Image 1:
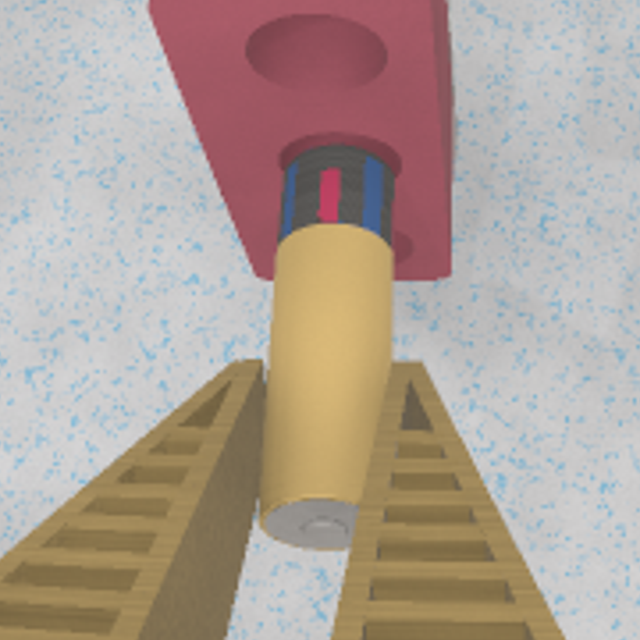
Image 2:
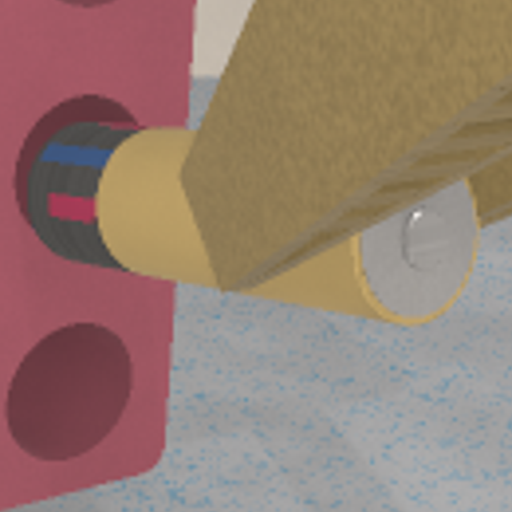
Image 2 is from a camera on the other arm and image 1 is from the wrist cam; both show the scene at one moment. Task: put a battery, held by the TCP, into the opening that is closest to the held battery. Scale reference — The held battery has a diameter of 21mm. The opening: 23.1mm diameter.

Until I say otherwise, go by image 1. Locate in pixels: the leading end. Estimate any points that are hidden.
(339, 179)
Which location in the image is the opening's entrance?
(340, 163)
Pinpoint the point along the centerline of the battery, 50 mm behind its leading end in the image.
(328, 415)
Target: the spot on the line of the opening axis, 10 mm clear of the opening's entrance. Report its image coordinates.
(338, 211)
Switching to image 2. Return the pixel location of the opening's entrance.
(81, 170)
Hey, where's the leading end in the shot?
(85, 191)
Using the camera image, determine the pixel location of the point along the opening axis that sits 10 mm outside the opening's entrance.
(119, 188)
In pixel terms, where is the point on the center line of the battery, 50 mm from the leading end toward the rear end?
(307, 222)
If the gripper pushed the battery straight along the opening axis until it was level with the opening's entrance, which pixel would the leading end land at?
(78, 188)
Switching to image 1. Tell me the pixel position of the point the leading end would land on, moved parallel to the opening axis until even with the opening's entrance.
(339, 170)
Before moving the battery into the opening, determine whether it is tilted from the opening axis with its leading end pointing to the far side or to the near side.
far side
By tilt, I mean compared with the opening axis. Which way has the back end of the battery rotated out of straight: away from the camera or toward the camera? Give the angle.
Toward the camera, 11°
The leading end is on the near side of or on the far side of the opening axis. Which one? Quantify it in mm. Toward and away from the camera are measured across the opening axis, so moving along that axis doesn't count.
far side, 2.7 mm
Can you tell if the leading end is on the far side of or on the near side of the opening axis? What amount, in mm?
far side, 2.7 mm
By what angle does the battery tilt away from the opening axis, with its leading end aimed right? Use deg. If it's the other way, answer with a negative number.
0
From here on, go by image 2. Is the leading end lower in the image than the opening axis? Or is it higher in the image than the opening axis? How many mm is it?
lower, 2.6 mm
